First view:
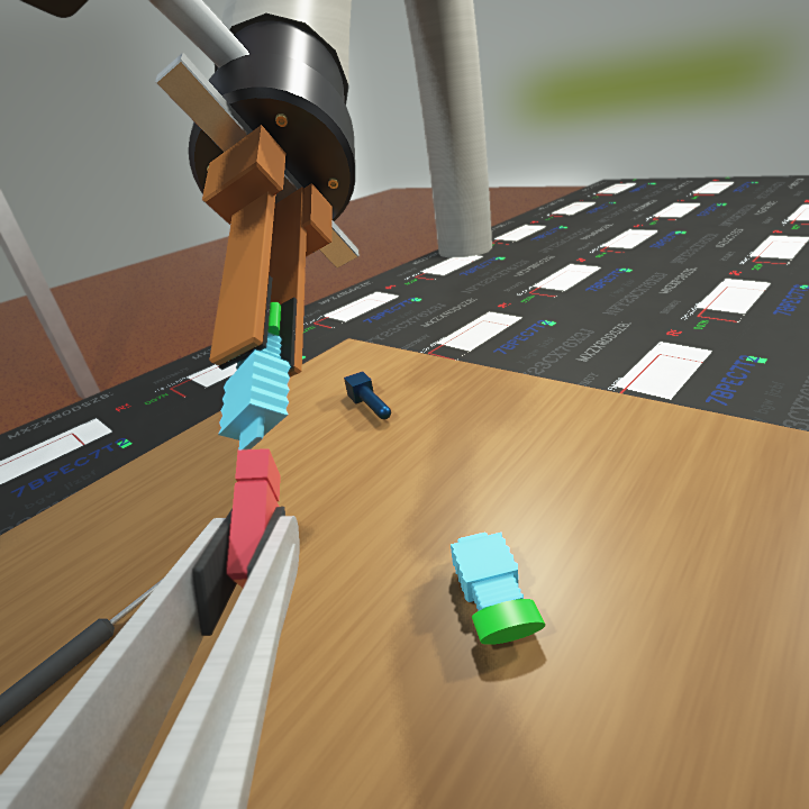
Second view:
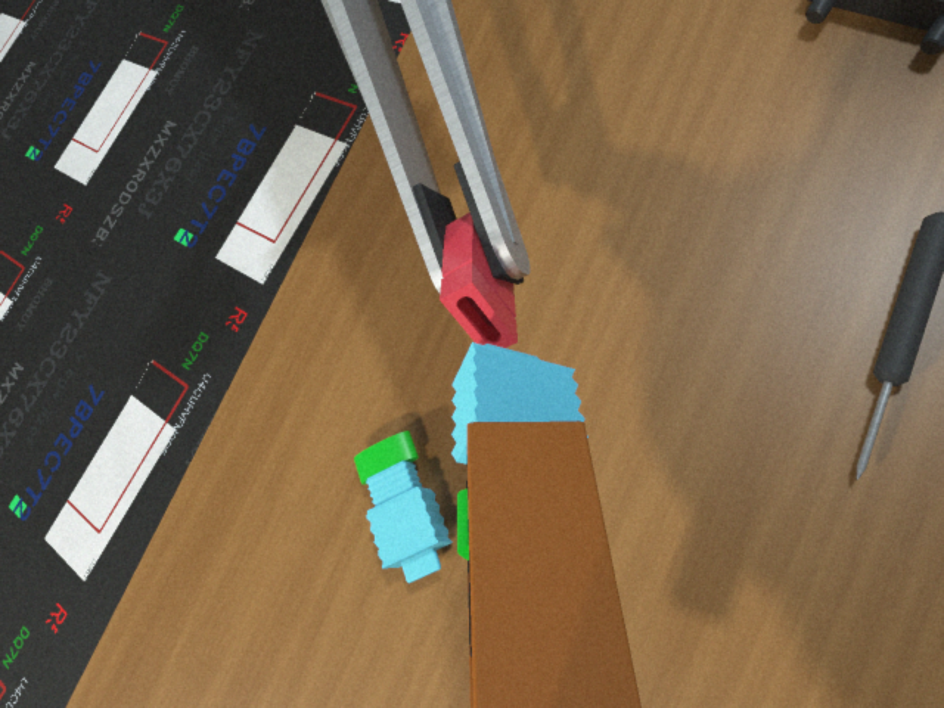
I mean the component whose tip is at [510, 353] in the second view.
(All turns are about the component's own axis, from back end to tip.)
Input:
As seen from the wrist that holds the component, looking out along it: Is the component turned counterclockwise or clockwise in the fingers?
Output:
clockwise

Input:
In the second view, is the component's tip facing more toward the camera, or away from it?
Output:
away
